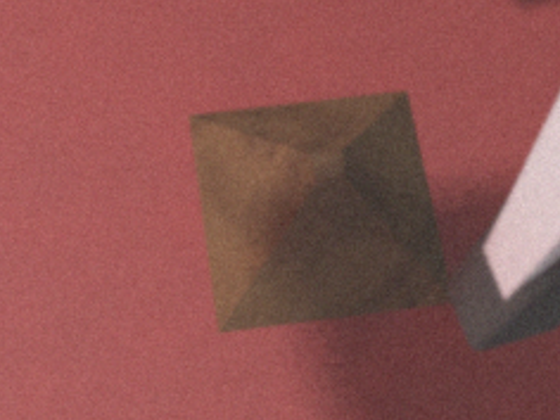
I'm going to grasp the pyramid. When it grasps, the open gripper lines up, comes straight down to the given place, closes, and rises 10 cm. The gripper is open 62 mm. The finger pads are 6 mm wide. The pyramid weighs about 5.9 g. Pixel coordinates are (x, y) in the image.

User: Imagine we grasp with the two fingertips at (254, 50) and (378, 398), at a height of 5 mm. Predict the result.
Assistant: It slips out of the fingers as they lift.
